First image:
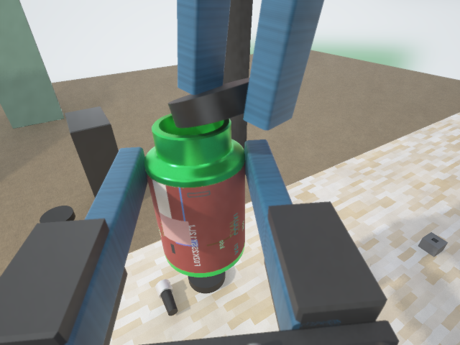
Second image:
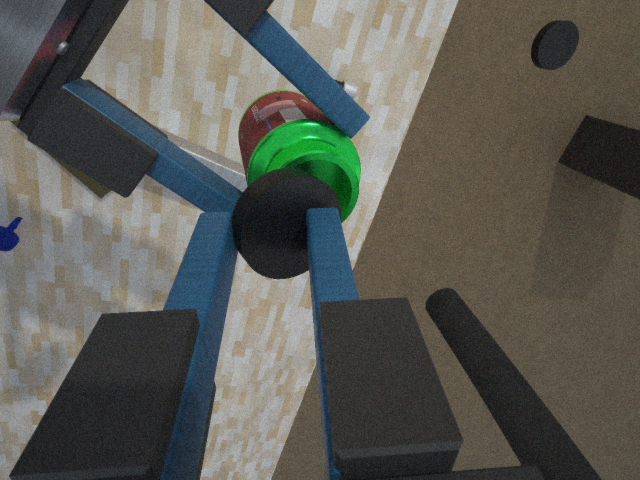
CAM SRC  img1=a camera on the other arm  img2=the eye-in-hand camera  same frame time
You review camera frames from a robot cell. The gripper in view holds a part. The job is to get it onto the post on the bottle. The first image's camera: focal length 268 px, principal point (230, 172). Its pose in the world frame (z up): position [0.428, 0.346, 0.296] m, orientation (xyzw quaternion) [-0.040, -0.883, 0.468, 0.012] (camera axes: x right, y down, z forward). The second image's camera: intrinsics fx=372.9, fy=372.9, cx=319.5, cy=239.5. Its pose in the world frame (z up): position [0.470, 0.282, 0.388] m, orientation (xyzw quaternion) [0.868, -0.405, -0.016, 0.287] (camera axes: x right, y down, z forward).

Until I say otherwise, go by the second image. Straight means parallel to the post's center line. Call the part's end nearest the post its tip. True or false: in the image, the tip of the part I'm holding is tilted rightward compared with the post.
False

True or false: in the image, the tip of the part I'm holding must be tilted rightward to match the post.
True

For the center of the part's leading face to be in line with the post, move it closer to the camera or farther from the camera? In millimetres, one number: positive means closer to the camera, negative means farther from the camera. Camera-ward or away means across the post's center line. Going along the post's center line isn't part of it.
0

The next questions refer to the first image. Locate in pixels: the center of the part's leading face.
(220, 112)

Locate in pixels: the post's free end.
(191, 122)

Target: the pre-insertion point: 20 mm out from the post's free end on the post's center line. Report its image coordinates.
(187, 83)

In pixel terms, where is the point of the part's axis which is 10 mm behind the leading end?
(215, 92)

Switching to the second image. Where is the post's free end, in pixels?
(315, 196)

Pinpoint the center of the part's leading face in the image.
(282, 219)

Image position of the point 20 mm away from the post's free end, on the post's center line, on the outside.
(326, 217)

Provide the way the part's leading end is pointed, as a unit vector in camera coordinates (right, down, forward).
[-0.52, -0.44, 0.74]

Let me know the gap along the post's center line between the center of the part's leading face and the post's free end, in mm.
7 mm

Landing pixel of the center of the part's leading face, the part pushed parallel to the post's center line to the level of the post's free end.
(279, 211)

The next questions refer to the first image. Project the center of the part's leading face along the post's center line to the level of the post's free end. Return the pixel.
(221, 126)
